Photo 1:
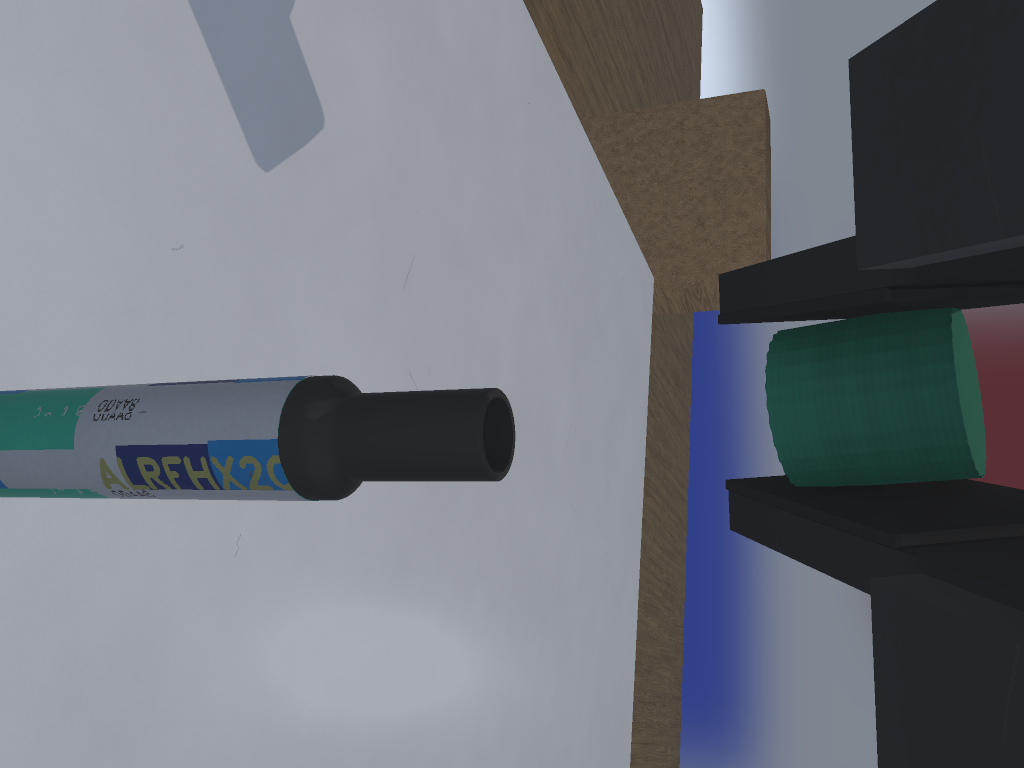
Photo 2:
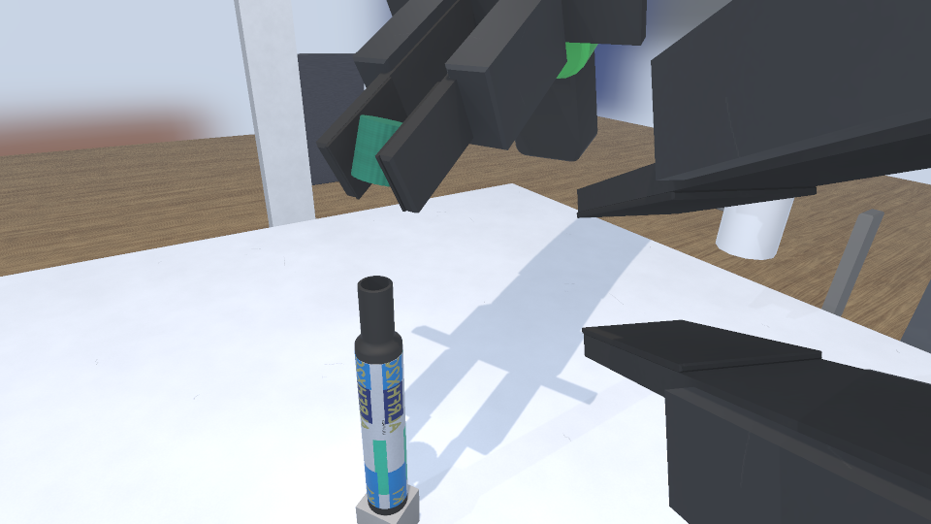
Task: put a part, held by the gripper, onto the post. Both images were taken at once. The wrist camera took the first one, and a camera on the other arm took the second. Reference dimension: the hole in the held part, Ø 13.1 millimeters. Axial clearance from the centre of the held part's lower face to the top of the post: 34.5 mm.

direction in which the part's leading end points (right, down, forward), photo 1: [-0.82, 0.13, 0.55]
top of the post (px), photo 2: [375, 283]
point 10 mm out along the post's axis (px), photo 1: [577, 433]
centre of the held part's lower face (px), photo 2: [379, 179]
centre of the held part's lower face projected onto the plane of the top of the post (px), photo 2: [385, 282]
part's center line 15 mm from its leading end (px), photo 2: [388, 128]
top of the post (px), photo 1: [498, 434]
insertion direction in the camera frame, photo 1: [-0.93, 0.04, 0.36]

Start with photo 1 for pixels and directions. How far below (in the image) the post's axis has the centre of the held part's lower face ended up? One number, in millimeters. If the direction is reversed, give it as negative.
-2.1

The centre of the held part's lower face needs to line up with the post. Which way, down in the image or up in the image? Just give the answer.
down
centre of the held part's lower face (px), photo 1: [792, 409]

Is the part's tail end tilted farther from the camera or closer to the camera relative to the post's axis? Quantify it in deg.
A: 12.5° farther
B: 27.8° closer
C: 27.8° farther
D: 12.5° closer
D

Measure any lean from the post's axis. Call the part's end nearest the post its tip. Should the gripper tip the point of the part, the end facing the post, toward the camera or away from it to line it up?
Toward the camera
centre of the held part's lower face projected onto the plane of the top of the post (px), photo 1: [490, 417]
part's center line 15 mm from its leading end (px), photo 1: [949, 390]

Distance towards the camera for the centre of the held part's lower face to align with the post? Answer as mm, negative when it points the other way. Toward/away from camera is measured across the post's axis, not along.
-2.4

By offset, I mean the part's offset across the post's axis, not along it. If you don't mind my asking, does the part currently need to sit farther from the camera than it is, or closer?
farther

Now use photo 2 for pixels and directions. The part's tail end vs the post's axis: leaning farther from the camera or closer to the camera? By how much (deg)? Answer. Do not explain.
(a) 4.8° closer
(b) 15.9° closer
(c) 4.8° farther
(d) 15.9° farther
c

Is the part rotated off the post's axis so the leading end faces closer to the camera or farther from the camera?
closer
